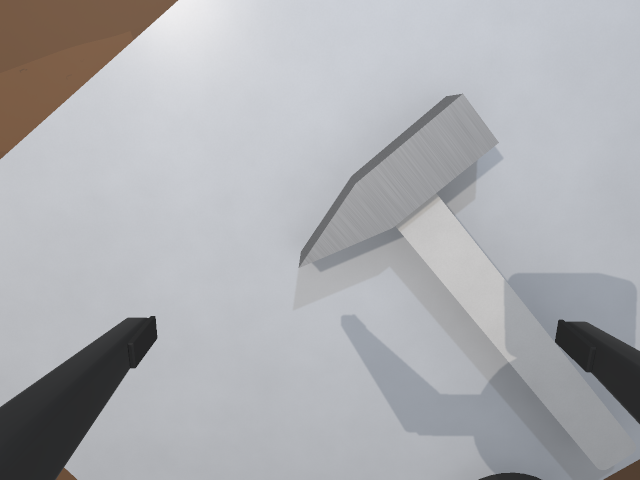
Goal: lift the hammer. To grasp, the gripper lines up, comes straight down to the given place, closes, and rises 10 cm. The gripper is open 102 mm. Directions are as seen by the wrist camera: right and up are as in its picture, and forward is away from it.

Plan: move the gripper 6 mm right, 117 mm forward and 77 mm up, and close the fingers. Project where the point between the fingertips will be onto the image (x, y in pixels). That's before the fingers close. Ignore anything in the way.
(349, 133)

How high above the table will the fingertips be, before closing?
19 mm

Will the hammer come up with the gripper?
No.
